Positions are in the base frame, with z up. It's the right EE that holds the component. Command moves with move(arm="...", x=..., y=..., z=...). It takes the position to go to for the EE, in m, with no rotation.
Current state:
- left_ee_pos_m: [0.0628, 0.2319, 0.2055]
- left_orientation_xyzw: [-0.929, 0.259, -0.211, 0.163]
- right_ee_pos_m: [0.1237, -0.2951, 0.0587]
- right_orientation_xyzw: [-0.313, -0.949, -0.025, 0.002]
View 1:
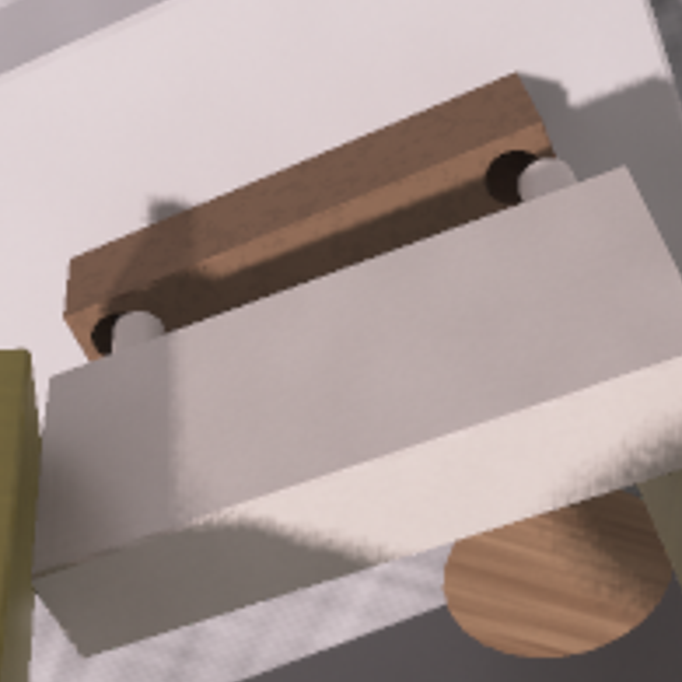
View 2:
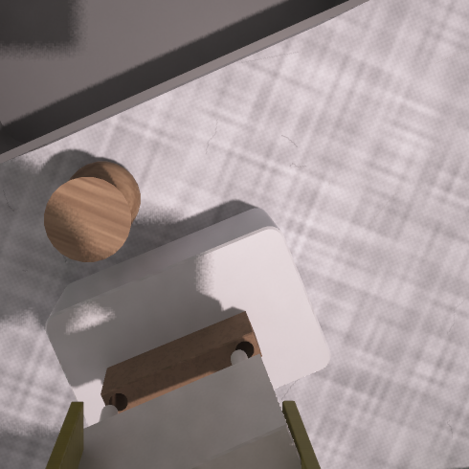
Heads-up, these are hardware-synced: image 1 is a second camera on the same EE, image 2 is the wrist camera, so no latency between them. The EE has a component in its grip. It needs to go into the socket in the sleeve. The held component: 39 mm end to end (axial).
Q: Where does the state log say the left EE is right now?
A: [0.0628, 0.2319, 0.2055]

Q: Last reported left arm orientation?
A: [-0.929, 0.259, -0.211, 0.163]

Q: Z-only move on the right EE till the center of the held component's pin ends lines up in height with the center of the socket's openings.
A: move(arm="right", x=0.1237, y=-0.2951, z=0.0568)
